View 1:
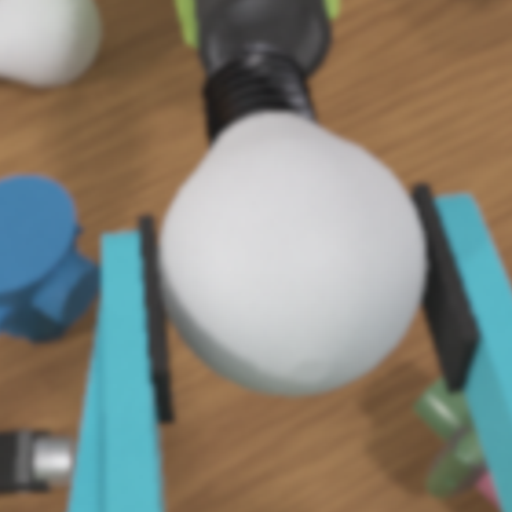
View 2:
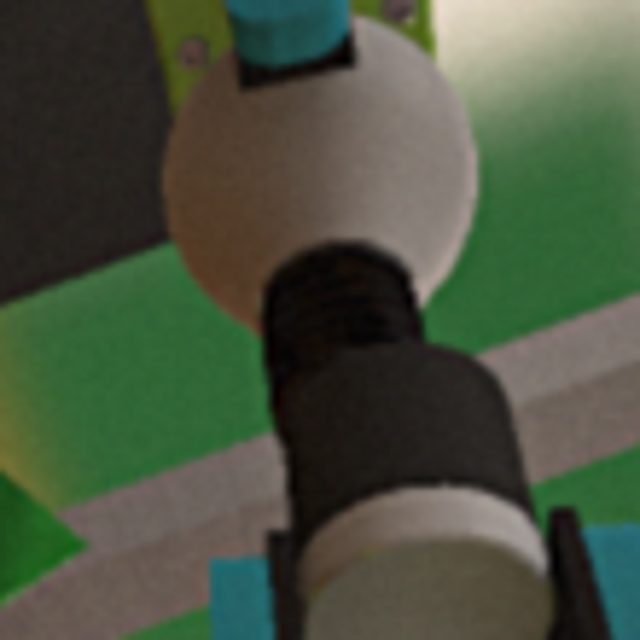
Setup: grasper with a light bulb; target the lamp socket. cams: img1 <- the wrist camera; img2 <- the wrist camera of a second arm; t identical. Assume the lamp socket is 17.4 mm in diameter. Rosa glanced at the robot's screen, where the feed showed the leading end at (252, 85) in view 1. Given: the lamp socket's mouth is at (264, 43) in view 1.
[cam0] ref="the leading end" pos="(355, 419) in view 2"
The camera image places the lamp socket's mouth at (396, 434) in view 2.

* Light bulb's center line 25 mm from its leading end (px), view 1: (275, 197)
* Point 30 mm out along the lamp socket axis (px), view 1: (284, 172)
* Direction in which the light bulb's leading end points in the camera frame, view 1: [-0.07, -0.80, 0.60]
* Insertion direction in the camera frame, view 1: [-0.02, -0.79, 0.61]
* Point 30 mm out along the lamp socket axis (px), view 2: (365, 243)
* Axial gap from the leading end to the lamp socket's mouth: 6 mm
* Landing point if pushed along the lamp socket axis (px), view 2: (360, 459)
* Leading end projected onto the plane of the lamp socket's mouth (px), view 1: (249, 63)

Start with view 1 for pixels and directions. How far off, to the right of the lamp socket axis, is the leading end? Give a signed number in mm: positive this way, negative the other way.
-3

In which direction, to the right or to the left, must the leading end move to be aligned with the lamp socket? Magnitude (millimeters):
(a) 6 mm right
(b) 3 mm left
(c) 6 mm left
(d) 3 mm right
d

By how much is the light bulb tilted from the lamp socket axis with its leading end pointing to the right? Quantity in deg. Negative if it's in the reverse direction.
-2

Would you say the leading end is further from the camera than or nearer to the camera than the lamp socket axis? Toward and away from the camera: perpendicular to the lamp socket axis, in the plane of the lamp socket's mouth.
Further

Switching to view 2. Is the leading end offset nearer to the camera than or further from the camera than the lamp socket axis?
Further

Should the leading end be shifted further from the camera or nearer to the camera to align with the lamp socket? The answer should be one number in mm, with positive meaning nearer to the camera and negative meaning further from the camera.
2

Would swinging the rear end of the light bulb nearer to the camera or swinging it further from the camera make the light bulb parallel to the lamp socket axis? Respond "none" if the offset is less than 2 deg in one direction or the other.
Further

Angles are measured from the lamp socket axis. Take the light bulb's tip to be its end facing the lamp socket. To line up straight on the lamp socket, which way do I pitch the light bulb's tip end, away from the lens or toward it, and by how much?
Toward the lens, 3°
